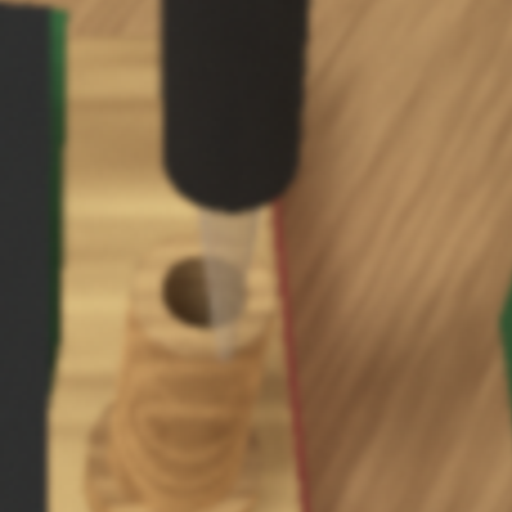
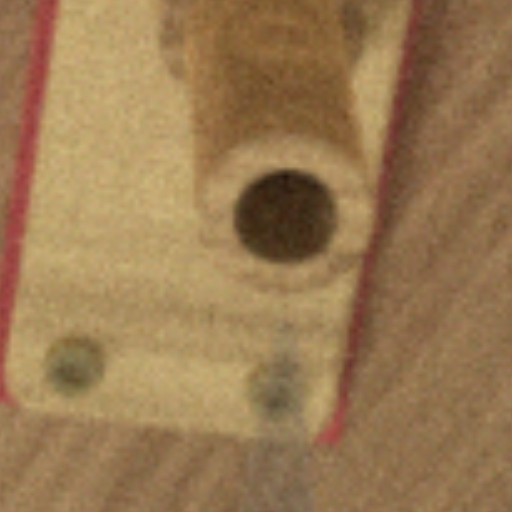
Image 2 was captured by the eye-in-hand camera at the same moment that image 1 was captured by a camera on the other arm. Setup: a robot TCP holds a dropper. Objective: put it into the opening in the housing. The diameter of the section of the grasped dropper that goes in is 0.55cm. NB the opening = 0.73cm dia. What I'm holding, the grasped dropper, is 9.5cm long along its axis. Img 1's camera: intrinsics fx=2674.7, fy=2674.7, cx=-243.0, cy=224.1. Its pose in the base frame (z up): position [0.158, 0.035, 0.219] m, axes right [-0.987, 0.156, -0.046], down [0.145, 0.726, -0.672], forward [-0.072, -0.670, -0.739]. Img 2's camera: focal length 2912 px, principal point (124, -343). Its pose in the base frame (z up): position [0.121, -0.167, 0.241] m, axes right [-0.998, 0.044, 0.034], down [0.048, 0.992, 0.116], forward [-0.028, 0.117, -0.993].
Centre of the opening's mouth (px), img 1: (204, 292)
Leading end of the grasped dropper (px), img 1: (225, 356)
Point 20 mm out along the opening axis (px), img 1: (228, 161)
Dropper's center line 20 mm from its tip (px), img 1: (228, 231)
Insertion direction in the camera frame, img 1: [0.05, 0.53, 0.85]
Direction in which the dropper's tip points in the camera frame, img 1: [0.14, 0.51, 0.85]
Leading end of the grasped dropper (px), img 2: (286, 323)
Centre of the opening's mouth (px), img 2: (286, 217)
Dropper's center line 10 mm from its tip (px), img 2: (282, 401)
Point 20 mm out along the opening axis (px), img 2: (306, 371)
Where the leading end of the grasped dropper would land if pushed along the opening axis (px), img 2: (285, 311)
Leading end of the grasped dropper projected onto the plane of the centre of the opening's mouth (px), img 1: (223, 366)
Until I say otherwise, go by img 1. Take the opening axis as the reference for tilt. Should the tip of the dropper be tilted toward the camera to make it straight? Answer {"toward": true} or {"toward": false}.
{"toward": true}
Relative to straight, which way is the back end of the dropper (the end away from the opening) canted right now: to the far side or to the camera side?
Camera side
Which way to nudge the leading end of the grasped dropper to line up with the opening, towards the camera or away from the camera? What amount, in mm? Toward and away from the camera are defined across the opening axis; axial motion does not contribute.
7 mm away
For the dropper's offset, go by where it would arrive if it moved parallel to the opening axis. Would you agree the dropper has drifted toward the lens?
Yes
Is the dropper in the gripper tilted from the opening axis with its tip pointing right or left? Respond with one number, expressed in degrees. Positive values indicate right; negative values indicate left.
4.6
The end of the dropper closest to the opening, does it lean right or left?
It leans right.
